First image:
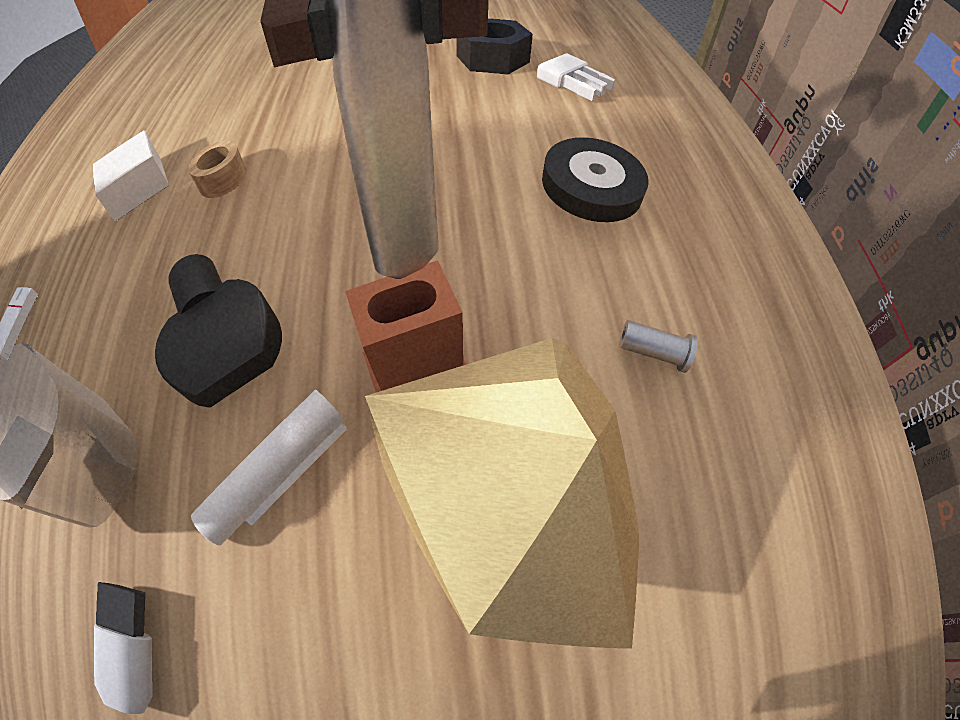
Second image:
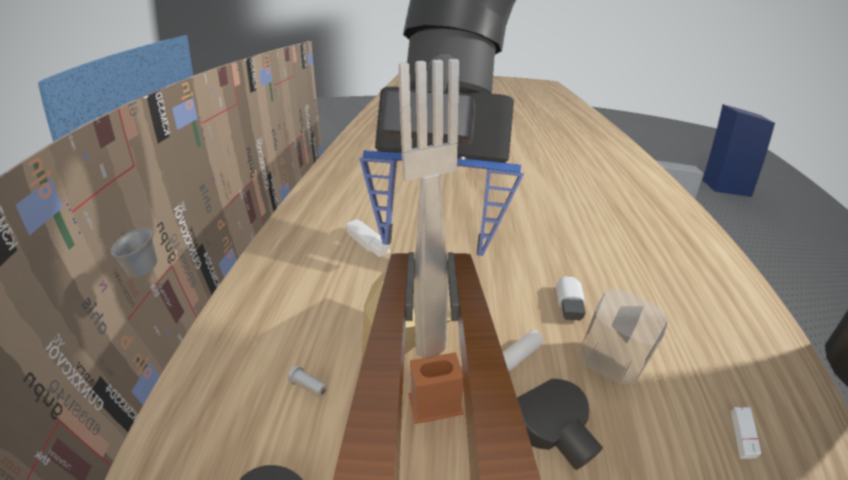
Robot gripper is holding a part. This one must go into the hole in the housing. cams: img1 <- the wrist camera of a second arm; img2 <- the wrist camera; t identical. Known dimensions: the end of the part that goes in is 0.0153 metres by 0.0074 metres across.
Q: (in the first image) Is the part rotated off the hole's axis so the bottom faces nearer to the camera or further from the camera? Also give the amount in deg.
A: nearer, 2 degrees
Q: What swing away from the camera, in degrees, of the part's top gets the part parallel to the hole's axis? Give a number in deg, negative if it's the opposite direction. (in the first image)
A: -2
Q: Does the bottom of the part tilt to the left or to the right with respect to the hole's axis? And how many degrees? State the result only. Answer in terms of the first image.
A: left, 1 degree
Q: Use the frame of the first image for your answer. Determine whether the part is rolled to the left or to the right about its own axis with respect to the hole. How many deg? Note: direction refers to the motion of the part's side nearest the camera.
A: right, 11 degrees
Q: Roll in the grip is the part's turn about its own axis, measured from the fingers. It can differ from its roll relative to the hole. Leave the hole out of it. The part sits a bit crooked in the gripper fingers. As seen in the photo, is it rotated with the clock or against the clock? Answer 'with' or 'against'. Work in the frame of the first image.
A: against
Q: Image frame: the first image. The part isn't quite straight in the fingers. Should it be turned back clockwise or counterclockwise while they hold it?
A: It should be turned back clockwise, 23 degrees.
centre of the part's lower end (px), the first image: (408, 266)
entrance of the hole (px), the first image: (401, 301)
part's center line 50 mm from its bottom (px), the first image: (381, 61)
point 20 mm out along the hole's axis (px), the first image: (391, 249)
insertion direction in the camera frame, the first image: [-0.02, 0.45, 0.89]
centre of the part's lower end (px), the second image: (431, 353)
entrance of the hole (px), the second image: (436, 368)
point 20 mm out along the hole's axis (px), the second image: (437, 344)
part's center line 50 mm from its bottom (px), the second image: (431, 281)
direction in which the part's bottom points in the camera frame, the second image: [0.02, 0.80, 0.59]
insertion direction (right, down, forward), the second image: [0.01, 0.83, 0.56]
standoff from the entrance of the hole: 13.0 mm
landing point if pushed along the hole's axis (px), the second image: (431, 368)
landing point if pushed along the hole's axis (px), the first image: (413, 299)
